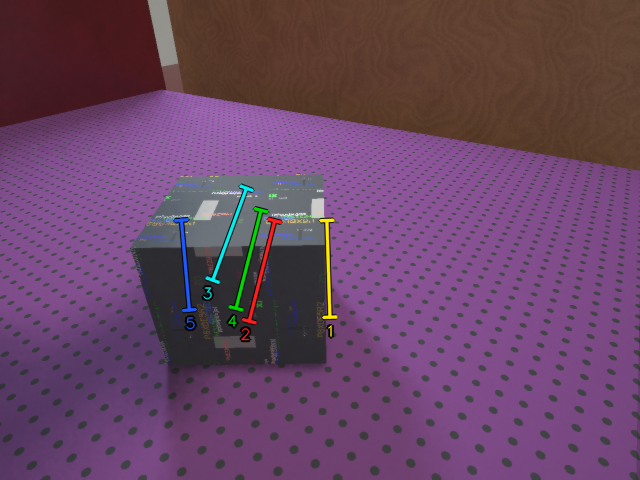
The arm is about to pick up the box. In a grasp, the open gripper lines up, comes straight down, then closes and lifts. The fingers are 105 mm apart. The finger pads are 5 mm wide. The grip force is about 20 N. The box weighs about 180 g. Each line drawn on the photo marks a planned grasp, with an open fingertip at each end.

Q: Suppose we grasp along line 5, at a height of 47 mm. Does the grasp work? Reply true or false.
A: false
